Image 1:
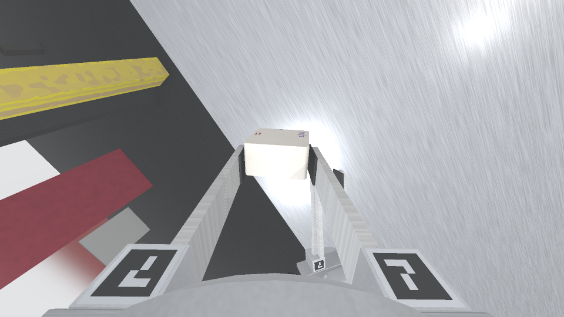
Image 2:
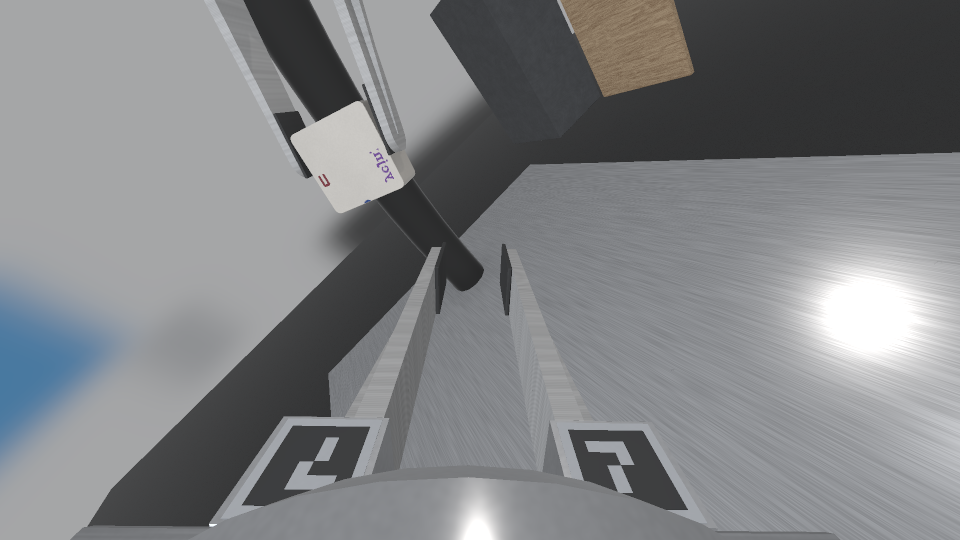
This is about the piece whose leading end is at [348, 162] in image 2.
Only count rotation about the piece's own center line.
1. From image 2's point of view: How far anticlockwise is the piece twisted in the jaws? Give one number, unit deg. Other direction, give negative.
8
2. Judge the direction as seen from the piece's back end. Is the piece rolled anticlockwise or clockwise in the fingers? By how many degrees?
8 degrees clockwise
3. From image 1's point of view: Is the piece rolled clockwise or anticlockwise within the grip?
Clockwise
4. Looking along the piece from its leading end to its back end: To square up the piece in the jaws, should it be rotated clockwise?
Yes
